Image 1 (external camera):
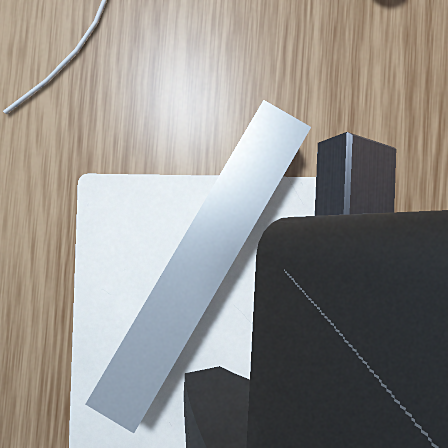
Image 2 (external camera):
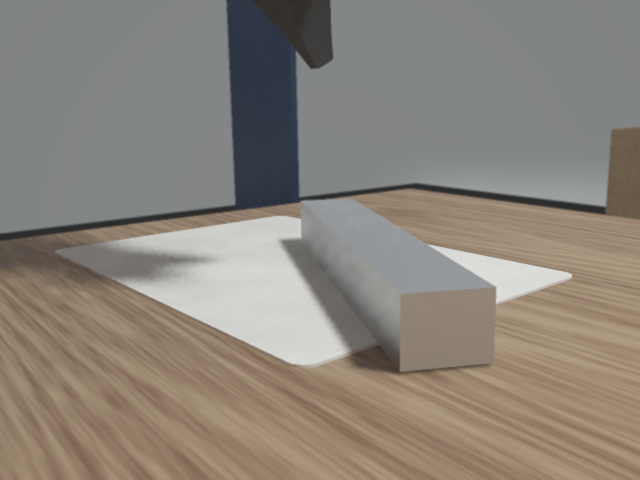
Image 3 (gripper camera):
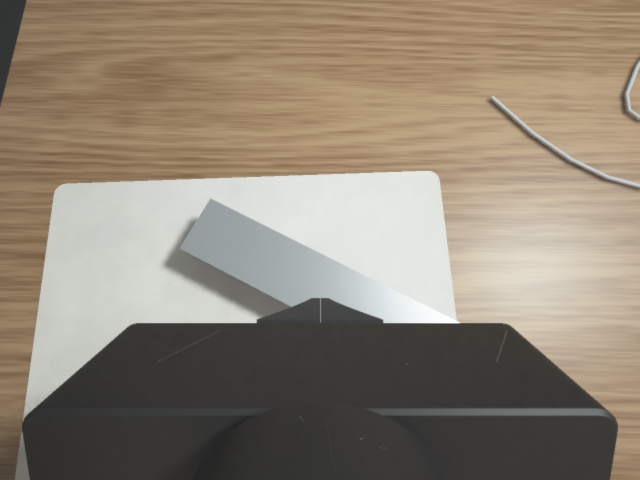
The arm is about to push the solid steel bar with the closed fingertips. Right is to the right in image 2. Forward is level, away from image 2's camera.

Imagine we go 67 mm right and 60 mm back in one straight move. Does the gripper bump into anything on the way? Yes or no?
No
